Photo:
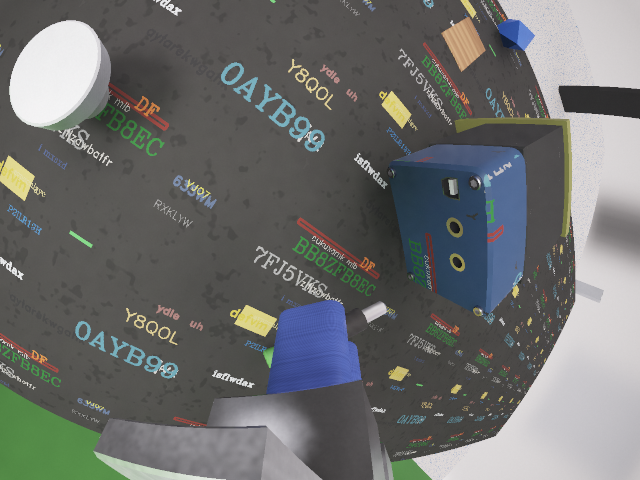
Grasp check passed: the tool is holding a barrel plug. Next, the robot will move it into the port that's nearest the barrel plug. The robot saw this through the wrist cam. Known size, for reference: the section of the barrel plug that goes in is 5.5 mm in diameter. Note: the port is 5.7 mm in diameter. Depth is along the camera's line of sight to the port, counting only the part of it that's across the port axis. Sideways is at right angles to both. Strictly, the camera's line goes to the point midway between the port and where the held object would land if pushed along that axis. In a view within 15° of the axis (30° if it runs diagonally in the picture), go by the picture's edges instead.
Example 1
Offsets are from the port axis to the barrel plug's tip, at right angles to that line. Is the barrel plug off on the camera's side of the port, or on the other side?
the other side

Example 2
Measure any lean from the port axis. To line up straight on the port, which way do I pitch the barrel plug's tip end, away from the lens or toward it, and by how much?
Toward the lens, 5°

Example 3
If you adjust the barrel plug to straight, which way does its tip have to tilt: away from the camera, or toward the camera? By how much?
Toward the camera, 5 degrees

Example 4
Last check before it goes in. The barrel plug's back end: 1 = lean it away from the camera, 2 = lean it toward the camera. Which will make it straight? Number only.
1

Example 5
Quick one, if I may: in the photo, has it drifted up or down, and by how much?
Up, 3.2 mm

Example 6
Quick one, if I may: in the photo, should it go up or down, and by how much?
Down, 3.2 mm

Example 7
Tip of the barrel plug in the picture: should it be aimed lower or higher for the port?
higher
